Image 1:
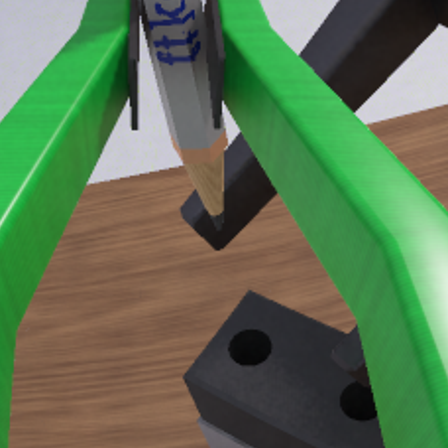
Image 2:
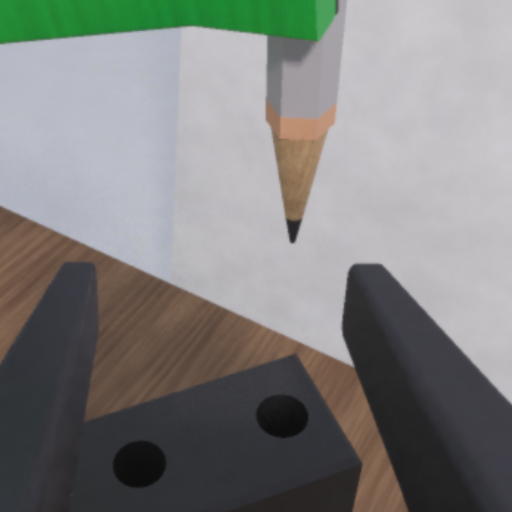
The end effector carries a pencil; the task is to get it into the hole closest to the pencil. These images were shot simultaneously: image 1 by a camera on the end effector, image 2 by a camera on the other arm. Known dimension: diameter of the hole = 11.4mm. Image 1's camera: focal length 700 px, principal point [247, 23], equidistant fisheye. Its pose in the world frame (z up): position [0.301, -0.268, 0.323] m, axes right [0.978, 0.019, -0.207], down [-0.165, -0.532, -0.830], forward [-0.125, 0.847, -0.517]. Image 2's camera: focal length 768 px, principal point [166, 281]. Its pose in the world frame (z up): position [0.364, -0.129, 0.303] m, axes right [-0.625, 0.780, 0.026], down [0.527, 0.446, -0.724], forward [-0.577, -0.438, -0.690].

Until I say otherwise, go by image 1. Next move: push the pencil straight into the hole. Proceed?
Yes. It's lined up and straight, so guide it straight in.
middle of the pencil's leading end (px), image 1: [219, 228]
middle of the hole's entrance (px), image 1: [250, 347]
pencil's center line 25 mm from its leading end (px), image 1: [199, 142]
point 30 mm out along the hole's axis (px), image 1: [234, 285]
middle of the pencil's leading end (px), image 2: [292, 241]
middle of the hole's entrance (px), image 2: [282, 415]
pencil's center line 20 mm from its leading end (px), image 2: [298, 145]
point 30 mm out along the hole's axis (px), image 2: [288, 325]
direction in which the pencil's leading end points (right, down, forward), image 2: [0.07, 0.69, 0.72]
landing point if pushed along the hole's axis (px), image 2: [281, 415]
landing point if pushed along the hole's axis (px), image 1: [250, 348]
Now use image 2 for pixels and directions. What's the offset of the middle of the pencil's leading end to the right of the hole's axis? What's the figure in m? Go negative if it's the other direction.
-0.0002
